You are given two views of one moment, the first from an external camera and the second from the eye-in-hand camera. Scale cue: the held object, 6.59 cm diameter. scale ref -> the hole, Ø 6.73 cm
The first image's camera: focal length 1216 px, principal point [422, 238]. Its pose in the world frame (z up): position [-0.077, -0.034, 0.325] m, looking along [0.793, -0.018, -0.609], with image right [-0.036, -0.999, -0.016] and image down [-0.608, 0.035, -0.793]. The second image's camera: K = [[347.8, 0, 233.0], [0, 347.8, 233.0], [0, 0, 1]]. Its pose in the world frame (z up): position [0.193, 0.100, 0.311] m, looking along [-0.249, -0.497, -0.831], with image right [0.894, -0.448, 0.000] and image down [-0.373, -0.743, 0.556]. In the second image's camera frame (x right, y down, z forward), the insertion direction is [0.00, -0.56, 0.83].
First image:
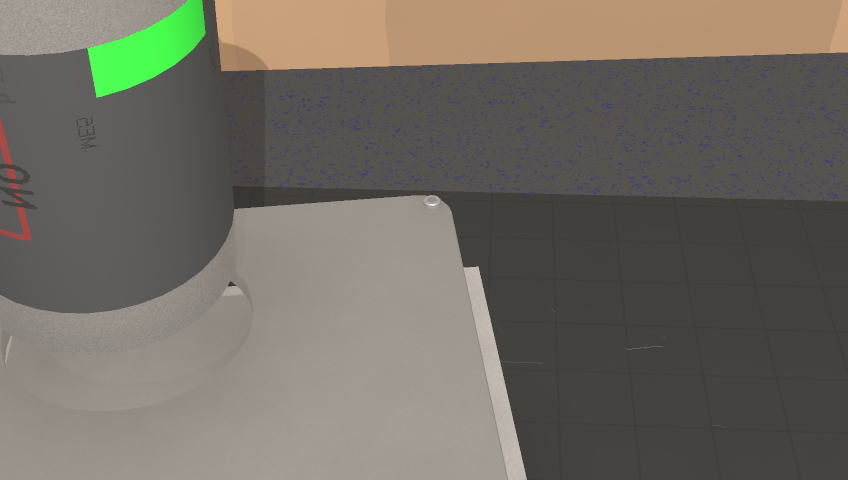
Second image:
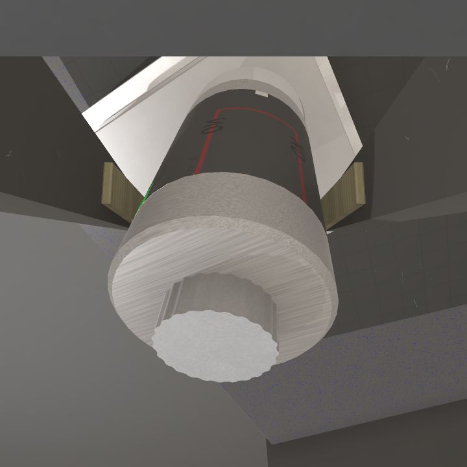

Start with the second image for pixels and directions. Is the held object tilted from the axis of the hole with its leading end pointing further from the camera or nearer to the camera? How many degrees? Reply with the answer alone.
Nearer, 5°
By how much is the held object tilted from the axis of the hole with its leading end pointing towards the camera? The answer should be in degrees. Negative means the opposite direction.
5
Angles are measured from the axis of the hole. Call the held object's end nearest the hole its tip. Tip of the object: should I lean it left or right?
Left.
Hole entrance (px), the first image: [128, 321]
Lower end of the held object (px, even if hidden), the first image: [109, 261]
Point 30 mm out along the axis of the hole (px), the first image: [109, 233]
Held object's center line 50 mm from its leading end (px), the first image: [78, 108]
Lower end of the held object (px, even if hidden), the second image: [244, 143]
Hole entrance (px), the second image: [247, 129]
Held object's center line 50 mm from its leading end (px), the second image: [237, 195]
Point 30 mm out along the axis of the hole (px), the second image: [249, 147]
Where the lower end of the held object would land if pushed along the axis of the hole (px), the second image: [243, 130]
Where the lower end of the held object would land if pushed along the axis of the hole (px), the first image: [124, 327]
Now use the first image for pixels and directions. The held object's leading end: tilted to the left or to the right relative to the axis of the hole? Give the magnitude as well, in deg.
Left, 1°
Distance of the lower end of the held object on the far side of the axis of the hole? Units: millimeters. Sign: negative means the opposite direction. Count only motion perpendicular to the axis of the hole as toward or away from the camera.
-2
